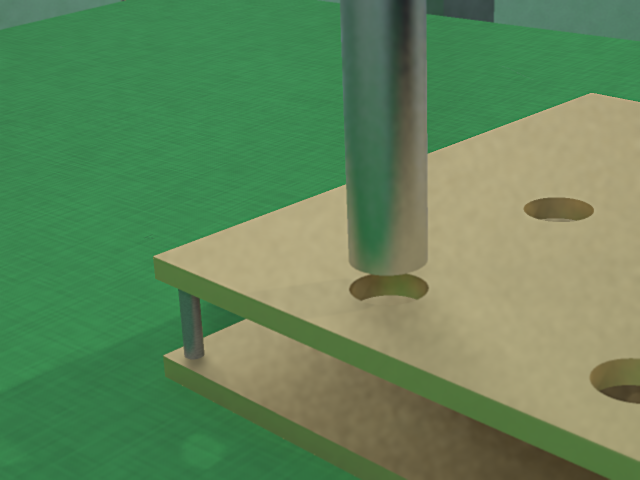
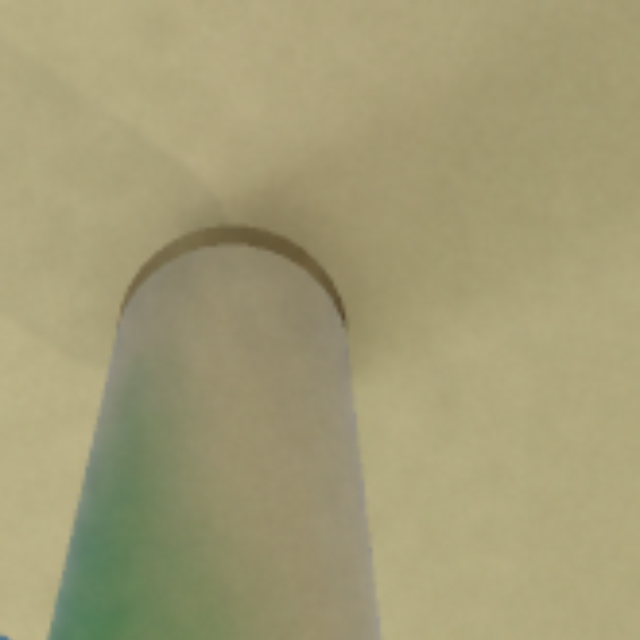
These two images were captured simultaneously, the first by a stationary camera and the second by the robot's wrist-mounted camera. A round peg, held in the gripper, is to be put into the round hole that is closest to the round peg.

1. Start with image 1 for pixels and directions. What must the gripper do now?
It's lined up and straight, so slide it straight in.
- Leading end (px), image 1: (388, 259)
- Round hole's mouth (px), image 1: (388, 288)
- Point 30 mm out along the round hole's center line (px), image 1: (386, 158)
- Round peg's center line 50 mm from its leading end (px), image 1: (383, 32)
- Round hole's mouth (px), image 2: (231, 338)
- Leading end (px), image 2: (231, 359)
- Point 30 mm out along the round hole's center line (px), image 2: (227, 441)
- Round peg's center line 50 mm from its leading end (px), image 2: (219, 568)
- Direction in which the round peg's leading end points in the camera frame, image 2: [0.07, -0.22, 0.97]
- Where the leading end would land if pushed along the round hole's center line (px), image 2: (231, 337)
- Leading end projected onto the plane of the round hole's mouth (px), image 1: (388, 288)
